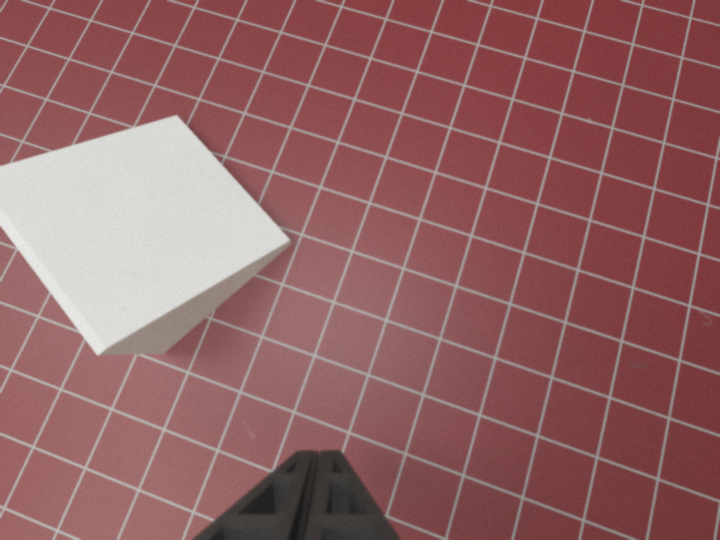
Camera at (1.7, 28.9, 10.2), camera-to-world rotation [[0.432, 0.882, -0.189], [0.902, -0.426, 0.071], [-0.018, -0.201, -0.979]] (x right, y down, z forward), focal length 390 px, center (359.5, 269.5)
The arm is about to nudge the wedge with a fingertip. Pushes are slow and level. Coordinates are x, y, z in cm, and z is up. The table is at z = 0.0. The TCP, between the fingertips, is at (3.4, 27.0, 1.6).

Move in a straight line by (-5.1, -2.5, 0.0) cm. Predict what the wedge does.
It slides, and turns clockwise by about 15° (seen from above).

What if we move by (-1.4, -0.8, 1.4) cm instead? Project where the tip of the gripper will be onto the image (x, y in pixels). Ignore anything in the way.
(234, 436)

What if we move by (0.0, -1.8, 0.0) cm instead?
(238, 508)

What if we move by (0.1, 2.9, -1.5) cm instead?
(436, 398)
